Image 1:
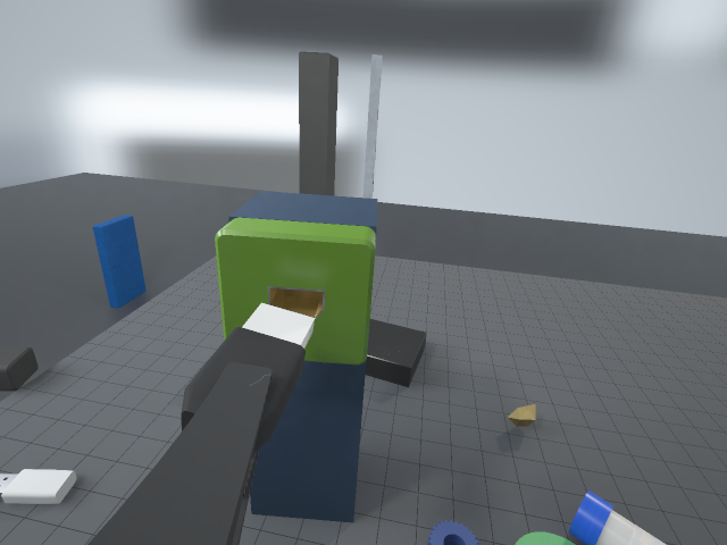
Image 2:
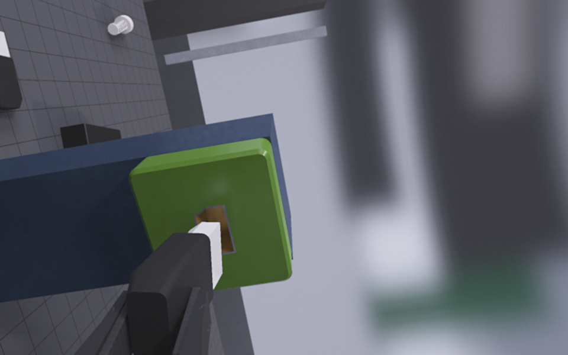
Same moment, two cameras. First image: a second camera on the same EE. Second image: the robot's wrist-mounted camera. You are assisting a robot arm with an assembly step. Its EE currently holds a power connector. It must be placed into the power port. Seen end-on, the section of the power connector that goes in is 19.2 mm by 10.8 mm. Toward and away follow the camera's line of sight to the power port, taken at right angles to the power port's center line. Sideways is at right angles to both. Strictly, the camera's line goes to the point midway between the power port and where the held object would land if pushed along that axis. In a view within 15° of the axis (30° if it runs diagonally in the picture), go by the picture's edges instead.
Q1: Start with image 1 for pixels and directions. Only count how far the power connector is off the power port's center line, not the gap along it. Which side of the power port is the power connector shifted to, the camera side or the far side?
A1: The far side, 0.7 mm.
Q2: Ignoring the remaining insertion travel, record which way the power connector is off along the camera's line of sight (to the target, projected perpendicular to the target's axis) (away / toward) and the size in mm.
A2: Away, 0.7 mm
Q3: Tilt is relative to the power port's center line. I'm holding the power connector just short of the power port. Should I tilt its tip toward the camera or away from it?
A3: Away from the camera.
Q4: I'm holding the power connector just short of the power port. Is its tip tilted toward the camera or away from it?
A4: Toward the camera.
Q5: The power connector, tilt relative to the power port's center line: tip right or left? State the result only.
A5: right
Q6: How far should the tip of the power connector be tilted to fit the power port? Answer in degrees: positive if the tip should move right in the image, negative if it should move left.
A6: -6°
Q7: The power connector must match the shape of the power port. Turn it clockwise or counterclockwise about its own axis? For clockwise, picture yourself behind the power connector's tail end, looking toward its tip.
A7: counterclockwise
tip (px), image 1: (286, 322)
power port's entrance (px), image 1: (296, 303)
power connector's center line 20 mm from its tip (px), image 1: (263, 359)
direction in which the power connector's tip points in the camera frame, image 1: [0.20, -0.45, 0.87]
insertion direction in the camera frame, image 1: [0.05, -0.40, 0.92]
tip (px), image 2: (206, 247)
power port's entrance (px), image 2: (214, 231)
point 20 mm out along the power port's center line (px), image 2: (204, 259)
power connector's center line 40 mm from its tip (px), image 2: (161, 308)
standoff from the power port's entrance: 13.3 mm
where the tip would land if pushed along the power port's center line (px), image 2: (212, 230)
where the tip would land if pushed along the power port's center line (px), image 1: (294, 304)
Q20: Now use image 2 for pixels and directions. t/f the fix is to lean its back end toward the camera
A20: false
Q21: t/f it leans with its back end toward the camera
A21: true
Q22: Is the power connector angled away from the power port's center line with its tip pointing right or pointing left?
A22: right
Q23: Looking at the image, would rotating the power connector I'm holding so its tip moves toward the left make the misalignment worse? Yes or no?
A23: No
